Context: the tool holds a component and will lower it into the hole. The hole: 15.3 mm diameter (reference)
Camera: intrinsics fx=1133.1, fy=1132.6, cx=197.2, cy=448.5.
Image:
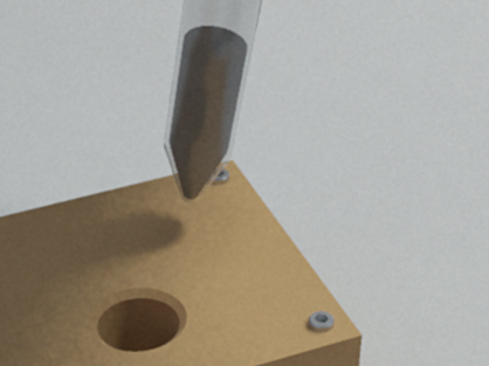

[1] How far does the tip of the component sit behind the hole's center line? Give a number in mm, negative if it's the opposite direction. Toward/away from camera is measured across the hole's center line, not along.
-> 29.3

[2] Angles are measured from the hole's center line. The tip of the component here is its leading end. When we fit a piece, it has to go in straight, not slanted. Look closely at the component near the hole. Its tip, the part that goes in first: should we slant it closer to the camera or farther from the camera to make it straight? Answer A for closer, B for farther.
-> A

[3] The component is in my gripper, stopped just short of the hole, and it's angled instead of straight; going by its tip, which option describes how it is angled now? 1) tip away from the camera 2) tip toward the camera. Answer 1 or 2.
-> 1

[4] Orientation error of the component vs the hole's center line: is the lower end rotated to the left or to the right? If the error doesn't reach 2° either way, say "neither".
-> left

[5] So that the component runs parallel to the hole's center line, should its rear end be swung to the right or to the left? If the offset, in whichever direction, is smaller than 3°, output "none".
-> left

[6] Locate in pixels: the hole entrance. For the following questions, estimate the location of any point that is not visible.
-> (138, 318)

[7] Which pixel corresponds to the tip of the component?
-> (189, 197)

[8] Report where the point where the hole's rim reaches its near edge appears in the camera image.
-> (139, 346)

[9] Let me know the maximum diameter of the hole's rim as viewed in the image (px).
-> 83

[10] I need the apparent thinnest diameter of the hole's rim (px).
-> 53

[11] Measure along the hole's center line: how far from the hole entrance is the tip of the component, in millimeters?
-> 5.5 mm

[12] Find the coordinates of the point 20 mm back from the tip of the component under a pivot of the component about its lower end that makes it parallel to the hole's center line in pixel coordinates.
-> (185, 106)

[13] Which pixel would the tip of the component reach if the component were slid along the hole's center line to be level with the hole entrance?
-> (190, 220)

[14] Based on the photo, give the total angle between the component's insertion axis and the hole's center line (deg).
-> 11
